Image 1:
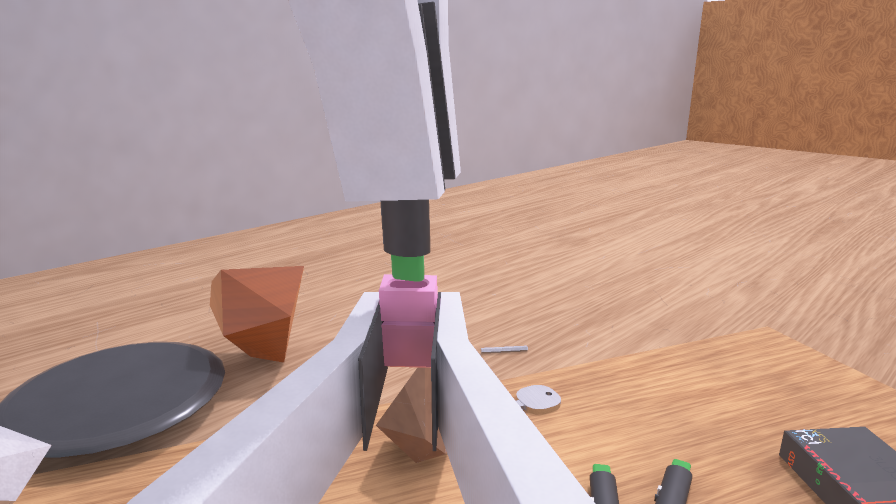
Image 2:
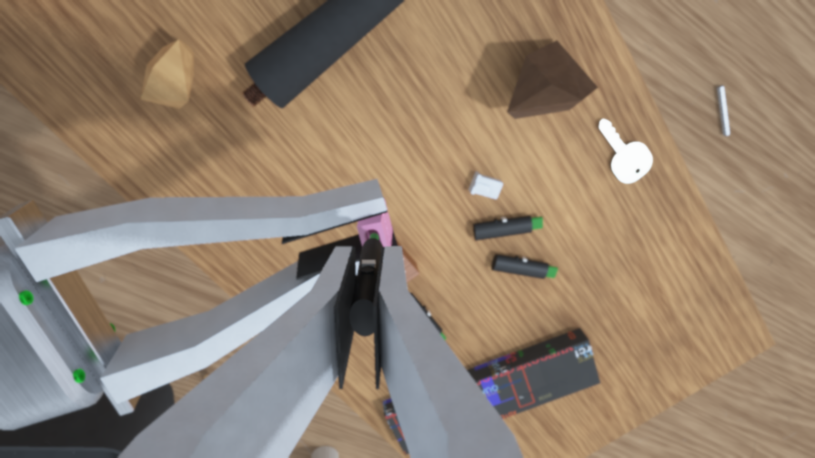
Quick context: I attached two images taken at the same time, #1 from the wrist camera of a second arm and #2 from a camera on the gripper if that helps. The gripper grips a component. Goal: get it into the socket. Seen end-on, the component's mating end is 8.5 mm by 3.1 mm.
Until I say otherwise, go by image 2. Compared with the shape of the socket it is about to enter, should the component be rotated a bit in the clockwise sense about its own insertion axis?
No
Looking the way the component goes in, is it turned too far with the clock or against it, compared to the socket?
With it
